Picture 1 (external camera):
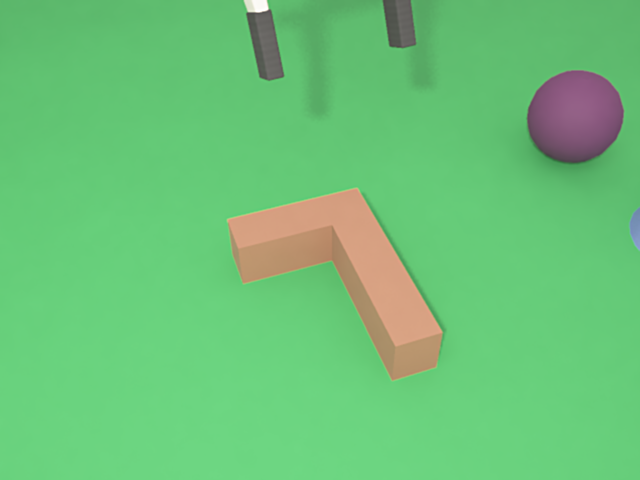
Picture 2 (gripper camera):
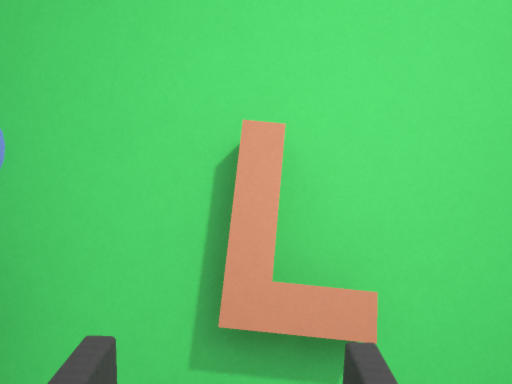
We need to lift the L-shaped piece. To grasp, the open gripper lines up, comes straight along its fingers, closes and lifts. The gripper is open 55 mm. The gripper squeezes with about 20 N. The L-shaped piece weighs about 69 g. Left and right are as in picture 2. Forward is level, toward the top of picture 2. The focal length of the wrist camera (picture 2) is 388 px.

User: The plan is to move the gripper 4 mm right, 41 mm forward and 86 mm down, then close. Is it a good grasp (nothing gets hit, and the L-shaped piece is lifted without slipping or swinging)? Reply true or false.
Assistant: true

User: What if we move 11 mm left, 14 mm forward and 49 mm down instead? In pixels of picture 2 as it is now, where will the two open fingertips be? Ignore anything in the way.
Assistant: (135, 300) and (282, 304)

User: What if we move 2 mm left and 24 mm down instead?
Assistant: (134, 350) and (317, 354)

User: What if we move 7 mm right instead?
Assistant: (146, 362) and (372, 367)

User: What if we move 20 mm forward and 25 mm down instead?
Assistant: (148, 282) and (321, 287)
